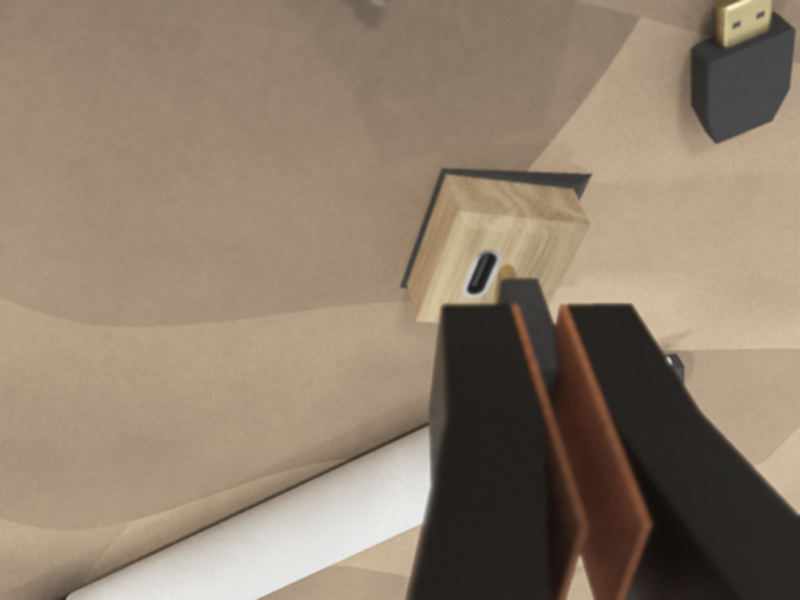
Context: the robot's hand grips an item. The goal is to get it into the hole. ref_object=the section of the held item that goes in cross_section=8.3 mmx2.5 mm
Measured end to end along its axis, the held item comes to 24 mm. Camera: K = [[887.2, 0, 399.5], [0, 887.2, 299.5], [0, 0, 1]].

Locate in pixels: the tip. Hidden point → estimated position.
[503, 286]
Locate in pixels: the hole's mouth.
[481, 274]
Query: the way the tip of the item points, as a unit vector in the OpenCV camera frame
[-0.09, -0.61, 0.79]
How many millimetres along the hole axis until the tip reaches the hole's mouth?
4.8 mm
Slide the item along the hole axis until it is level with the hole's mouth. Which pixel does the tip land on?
[495, 264]
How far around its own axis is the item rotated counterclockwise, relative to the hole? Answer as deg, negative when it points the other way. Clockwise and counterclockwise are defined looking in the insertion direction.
10
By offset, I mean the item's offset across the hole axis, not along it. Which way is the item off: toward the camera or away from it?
Toward the camera, 0.9 mm.
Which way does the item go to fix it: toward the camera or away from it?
Away from the camera, 0.9 mm.
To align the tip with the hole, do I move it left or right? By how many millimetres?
left, 2.5 mm
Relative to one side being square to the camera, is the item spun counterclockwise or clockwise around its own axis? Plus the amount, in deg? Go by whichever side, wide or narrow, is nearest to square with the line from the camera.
clockwise, 21°
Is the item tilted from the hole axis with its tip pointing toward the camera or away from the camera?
away
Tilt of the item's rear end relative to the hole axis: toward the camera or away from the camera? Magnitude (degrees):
toward, 9°
